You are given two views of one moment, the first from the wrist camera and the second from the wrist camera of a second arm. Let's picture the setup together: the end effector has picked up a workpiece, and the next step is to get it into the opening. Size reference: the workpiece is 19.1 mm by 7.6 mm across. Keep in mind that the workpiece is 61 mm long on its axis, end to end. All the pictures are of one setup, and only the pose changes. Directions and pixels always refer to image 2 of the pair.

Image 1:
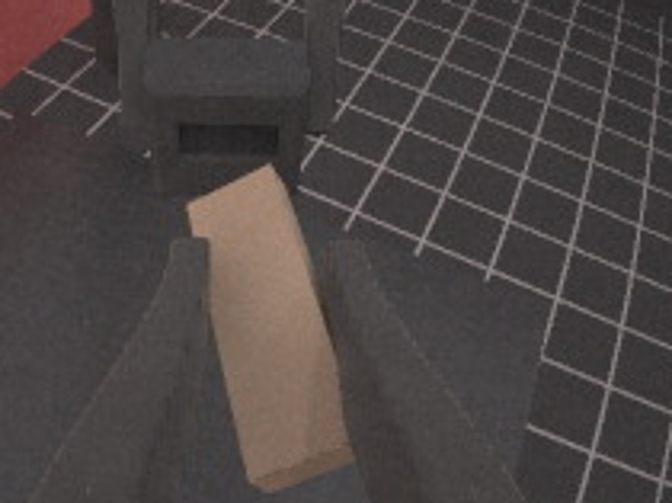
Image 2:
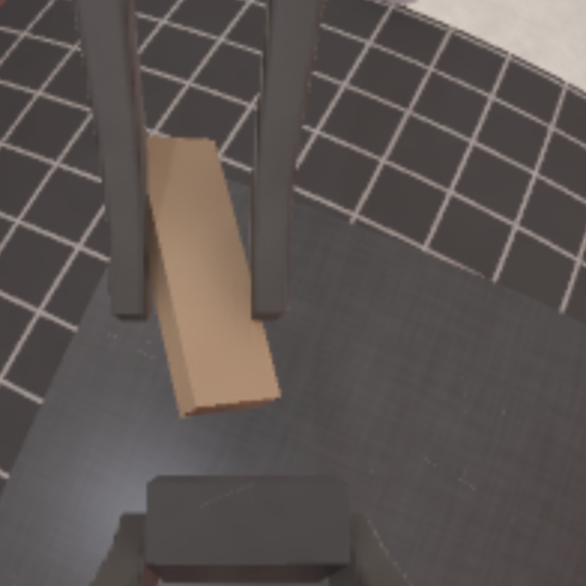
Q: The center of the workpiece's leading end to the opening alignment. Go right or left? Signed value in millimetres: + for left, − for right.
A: -2.0
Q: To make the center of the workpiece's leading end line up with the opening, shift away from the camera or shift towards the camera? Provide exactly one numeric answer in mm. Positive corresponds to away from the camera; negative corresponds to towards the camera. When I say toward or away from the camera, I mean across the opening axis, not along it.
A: 3.8
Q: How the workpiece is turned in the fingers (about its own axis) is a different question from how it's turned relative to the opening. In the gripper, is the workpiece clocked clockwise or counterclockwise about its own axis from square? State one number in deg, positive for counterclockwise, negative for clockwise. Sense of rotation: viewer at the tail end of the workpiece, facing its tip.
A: 27
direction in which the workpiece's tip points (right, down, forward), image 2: [0.22, 0.97, -0.10]

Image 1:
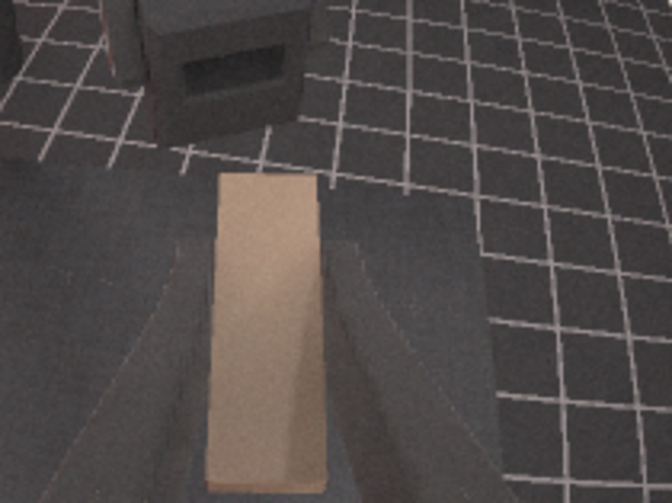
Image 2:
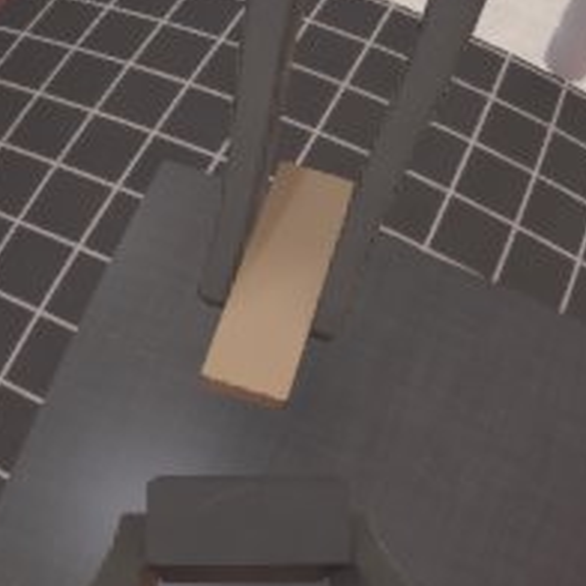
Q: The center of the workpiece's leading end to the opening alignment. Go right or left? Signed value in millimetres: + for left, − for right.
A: 0.3
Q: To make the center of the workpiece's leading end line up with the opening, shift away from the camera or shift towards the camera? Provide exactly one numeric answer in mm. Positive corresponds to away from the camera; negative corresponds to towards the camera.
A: -8.1
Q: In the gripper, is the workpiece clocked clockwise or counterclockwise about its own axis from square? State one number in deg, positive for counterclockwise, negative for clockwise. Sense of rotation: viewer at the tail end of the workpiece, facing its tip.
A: 0
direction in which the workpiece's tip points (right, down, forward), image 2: [-0.32, 0.92, -0.23]

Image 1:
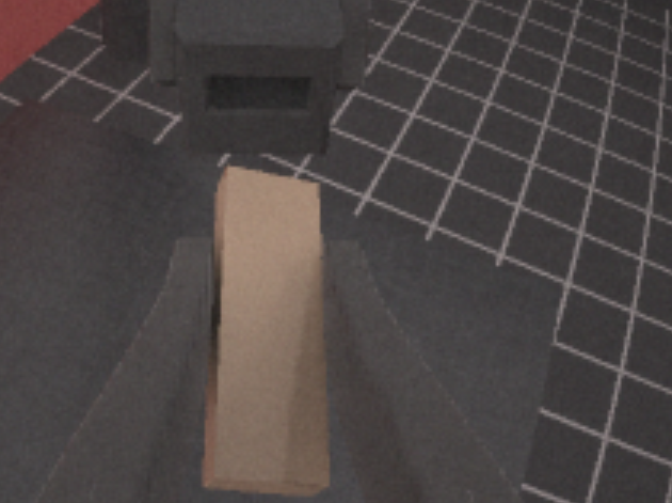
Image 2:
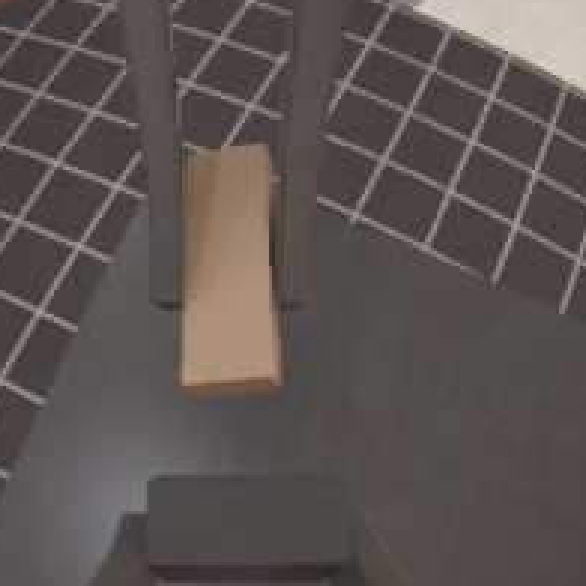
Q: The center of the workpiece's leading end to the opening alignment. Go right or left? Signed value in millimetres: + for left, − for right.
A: -1.9
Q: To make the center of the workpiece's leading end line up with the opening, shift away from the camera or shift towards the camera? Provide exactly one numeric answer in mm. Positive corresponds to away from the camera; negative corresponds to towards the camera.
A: -1.5
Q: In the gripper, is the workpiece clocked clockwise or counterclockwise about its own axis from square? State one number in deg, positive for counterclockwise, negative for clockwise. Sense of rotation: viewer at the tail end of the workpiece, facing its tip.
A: -15
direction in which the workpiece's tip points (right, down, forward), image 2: [0.00, 0.97, -0.26]
